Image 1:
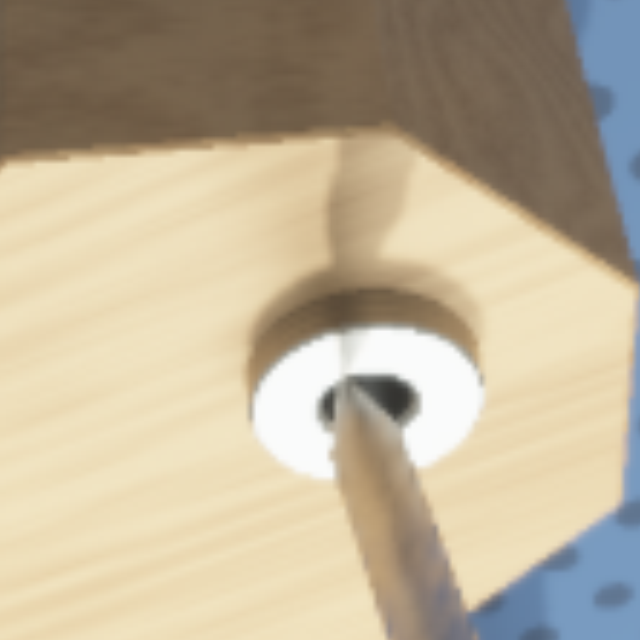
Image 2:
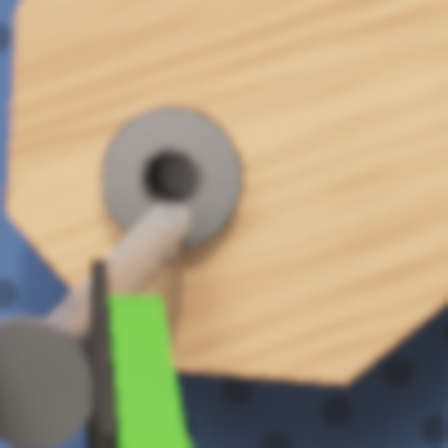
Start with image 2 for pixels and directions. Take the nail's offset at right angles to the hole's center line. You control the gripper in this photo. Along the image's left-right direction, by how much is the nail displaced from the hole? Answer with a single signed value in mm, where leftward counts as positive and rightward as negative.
-1.7 mm

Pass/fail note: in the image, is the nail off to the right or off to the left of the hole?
Off to the right

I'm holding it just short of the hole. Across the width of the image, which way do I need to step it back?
To the left.

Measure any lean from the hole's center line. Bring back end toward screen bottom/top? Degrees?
Toward screen top, 10°

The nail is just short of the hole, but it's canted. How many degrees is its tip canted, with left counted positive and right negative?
-7°

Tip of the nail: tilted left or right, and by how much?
Right by 7°

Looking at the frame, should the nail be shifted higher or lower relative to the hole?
Higher

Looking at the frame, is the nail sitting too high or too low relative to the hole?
Too low
